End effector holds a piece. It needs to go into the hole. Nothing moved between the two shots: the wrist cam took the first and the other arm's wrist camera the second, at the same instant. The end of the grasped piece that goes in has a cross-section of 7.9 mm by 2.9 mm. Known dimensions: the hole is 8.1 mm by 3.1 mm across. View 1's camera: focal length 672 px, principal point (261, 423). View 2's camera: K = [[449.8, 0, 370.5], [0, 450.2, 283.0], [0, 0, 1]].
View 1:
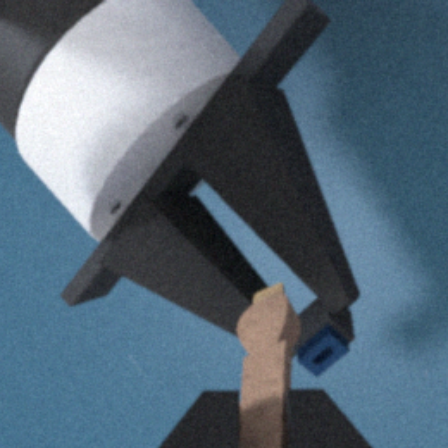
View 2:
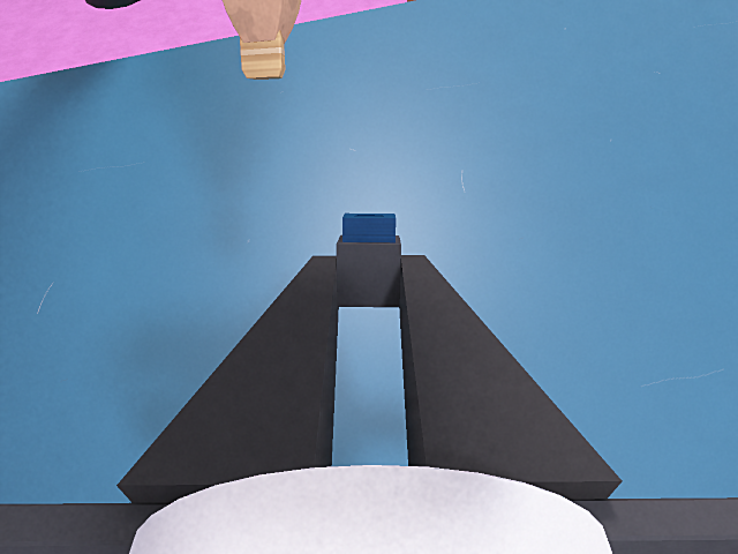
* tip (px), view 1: (271, 291)
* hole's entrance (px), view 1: (323, 356)
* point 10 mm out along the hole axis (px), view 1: (324, 375)
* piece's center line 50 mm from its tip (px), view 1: (264, 425)
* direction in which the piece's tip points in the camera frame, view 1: [0.04, -0.64, 0.77]
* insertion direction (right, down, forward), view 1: [0.04, -0.64, 0.77]
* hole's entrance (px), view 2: (369, 215)
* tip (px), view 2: (265, 78)
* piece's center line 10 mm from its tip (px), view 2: (262, 12)
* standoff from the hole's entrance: 28.6 mm
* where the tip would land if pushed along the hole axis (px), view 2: (274, 242)
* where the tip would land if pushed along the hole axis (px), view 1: (273, 240)
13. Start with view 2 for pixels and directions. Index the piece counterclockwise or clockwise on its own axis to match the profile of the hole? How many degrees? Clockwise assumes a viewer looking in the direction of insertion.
counterclockwise, 20°
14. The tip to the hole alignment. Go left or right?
right
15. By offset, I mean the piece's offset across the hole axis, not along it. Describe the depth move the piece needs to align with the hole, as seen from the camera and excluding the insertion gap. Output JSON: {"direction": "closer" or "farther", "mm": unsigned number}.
{"direction": "farther", "mm": 35.0}
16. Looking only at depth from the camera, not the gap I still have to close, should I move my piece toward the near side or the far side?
Toward the far side.
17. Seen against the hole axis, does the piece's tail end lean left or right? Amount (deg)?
0°
